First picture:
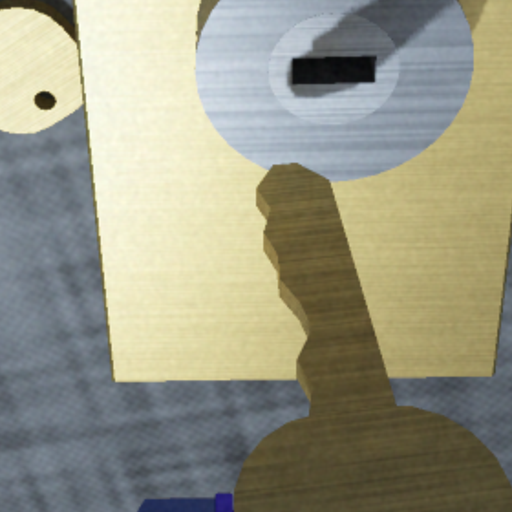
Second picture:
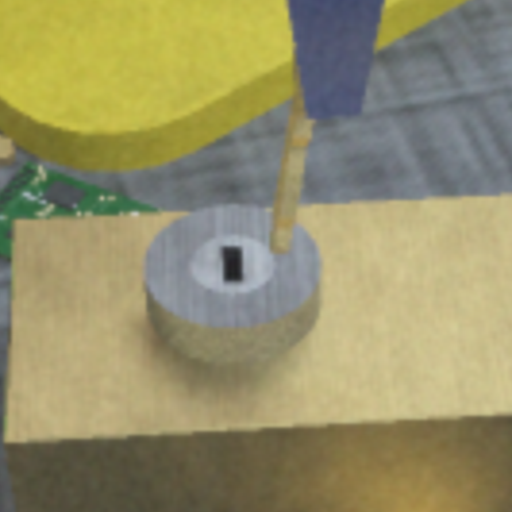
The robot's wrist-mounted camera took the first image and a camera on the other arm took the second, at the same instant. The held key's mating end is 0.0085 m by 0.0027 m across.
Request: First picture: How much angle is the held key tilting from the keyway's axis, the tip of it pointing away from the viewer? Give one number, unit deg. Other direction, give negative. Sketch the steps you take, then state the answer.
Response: Tip at (284, 172)
30 mm back along its center line: (347, 418)
If it were straight, that would be at (301, 384)
The difference has a component of 45.0 px away from the viewer
At about 8.24 px/mm, that's 45.0 / 8.24 = 5.5 mm
Its back end leans asin(5.5 / 30) = 11° that way, so its tip points toward the viewer
Answer: -11
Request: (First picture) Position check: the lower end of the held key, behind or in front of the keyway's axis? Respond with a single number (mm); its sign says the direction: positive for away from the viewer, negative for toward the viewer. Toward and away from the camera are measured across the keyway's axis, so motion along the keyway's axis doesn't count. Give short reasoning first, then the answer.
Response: The first picture: tip at (284, 172), keyway at (333, 70)
The second picture: tip at (278, 249), keyway at (232, 264)
Let g be the gap along the axis, d the offset away from the first picture's camera, and s the offset to the right in the first picture
s ≈ -6.7 mm
In the first picture it looks 10.1 mm out along the axis: 0.53 g + 0.85 d + 0.04 s = 10.1
In the second picture it looks 2.2 mm out along the axis: 0.72 g + 0.09 d + 0.68 s = 2.2
Solving: g = 8.5 mm, d = 6.9 mm
Answer: 6.9
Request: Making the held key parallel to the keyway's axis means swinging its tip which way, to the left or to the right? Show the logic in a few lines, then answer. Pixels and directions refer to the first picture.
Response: Tip at (284, 172)
30 mm back along its center line: (347, 418)
If it were straight, that would be at (301, 384)
The difference has a component of 40.6 px to the right
At about 11.61 px/mm, that's 40.6 / 11.61 = 3.5 mm
Its back end leans asin(3.5 / 30) = 7° that way, so its tip points to the left
Answer: right
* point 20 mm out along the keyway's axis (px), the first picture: (352, 179)
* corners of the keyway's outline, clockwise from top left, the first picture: (292, 57), (376, 55), (375, 82), (291, 84)
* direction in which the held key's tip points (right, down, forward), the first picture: [-0.12, -0.62, 0.77]
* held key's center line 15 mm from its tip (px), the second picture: (291, 174)
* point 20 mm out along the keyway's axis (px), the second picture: (229, 176)
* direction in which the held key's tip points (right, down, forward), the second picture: [-0.16, 0.78, 0.61]
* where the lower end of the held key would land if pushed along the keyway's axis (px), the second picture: (278, 285)
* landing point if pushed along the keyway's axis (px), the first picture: (280, 127)
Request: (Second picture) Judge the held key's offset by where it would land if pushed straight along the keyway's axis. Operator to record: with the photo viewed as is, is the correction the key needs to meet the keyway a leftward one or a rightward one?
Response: Leftward
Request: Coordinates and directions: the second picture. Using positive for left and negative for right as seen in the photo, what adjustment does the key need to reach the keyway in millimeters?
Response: +7.8 mm
